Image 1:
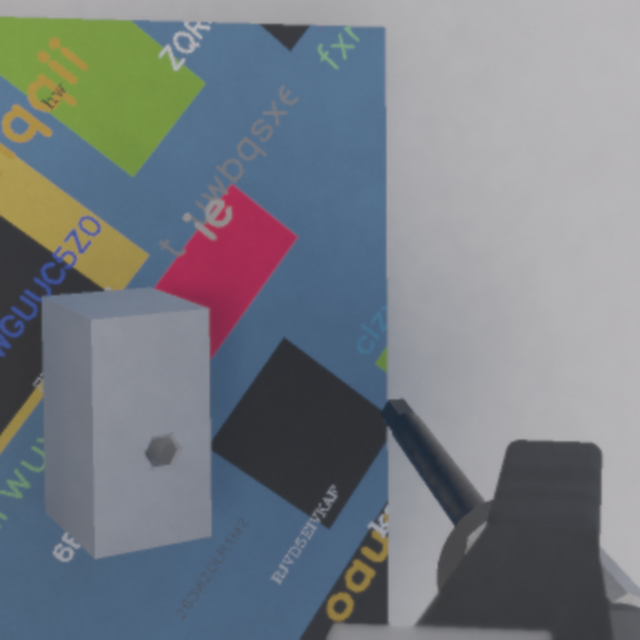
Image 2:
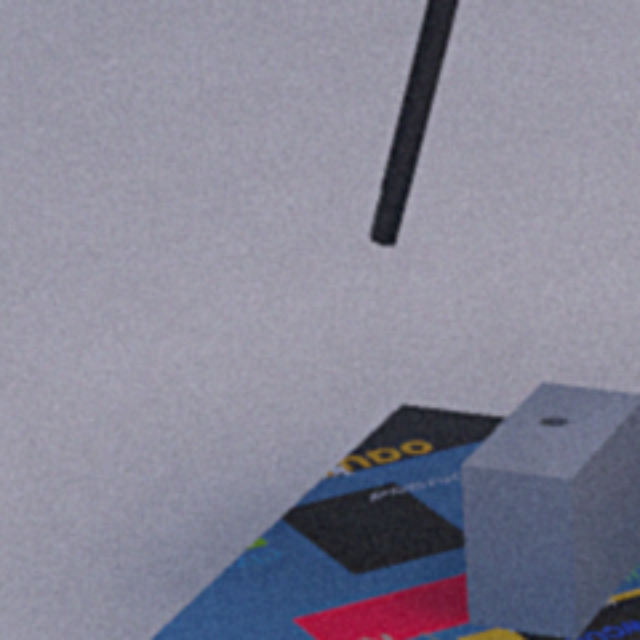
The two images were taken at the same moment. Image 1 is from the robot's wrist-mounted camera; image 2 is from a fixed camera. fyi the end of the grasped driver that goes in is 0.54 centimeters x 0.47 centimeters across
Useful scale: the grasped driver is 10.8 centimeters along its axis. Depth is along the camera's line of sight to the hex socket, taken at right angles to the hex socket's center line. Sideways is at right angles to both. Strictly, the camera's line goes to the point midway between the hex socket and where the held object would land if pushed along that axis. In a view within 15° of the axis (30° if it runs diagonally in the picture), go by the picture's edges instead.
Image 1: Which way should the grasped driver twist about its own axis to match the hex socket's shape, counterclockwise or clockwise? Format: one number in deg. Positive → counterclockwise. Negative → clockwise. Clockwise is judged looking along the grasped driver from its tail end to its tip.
0
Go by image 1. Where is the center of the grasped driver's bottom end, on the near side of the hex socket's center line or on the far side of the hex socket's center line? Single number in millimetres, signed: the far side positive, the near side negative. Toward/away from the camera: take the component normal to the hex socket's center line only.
18.6
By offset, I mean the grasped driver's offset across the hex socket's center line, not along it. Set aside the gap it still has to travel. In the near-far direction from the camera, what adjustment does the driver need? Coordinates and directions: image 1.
Move it nearer the camera.
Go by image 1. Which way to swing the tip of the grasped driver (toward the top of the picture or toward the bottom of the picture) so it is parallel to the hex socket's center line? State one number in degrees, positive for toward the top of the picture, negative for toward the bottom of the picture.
-11
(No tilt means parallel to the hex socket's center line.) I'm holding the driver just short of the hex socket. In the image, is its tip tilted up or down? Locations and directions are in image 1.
Up
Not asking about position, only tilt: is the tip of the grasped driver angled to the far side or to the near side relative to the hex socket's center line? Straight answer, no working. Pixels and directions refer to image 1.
far side
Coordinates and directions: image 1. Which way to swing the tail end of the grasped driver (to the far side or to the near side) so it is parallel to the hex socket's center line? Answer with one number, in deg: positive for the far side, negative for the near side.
13
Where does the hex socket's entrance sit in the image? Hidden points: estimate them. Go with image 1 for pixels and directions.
(162, 452)
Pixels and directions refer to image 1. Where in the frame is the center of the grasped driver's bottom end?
(395, 411)
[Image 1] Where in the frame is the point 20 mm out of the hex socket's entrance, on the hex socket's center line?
(202, 478)
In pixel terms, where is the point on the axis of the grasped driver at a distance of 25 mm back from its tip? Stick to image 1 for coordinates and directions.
(427, 456)
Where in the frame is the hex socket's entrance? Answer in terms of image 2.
(555, 419)
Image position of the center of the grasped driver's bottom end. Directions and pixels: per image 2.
(382, 241)
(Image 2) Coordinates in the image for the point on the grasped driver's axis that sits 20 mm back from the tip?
(408, 140)
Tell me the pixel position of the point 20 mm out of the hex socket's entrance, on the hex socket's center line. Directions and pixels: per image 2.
(552, 318)
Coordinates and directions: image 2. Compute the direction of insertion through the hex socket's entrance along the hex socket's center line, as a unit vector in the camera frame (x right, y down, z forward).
[-0.02, 0.85, 0.52]
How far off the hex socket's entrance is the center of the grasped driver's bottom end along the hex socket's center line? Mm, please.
35.1 mm
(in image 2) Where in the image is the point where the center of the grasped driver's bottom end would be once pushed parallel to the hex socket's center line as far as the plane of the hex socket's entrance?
(393, 421)
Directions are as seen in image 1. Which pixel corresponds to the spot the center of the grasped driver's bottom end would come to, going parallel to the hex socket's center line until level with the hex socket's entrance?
(307, 376)
